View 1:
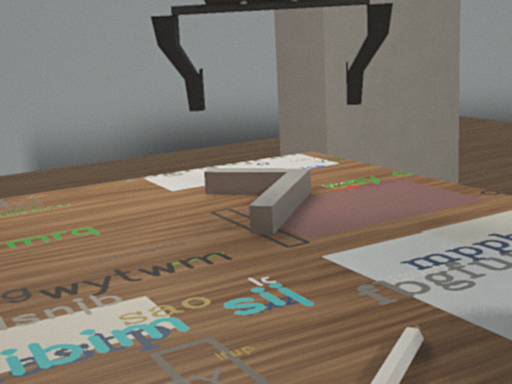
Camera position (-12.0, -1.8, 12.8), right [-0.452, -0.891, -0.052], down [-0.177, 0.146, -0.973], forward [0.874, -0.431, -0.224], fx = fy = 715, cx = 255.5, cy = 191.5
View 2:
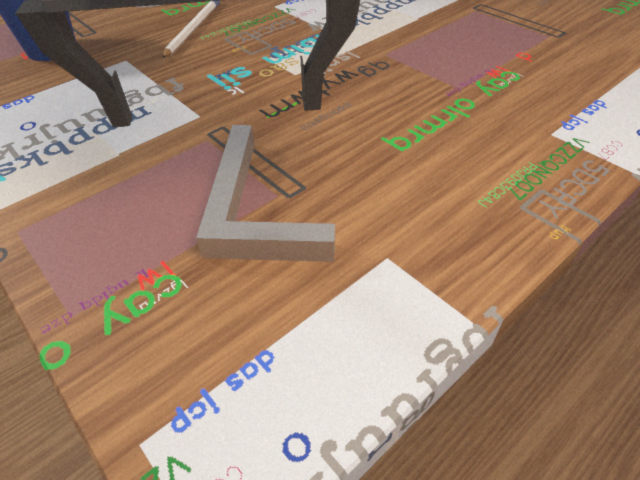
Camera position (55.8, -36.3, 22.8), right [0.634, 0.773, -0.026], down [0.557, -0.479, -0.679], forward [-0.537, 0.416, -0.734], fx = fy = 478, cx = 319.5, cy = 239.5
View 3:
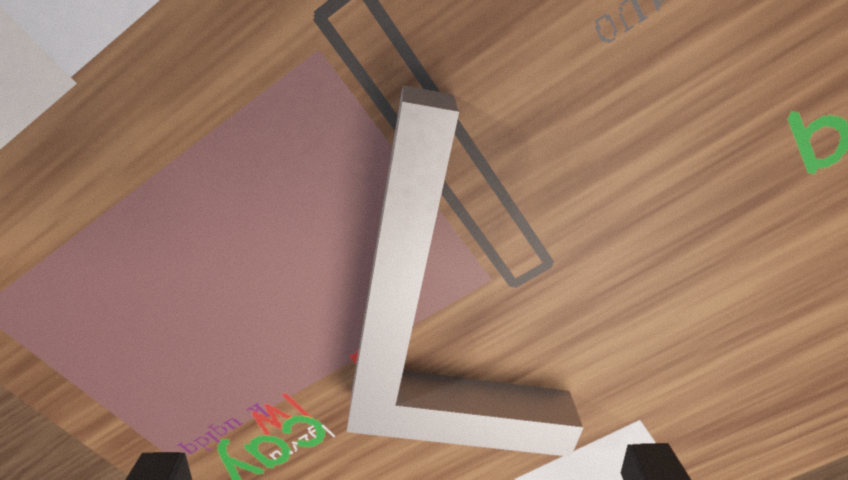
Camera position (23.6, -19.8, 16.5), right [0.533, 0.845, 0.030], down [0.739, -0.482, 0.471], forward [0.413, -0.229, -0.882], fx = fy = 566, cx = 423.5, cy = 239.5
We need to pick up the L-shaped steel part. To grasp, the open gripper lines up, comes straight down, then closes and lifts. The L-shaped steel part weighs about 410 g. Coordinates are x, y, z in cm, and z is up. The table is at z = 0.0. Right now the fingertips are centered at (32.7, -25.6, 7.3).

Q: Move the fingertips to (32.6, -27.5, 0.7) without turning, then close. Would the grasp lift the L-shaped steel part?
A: Yes.
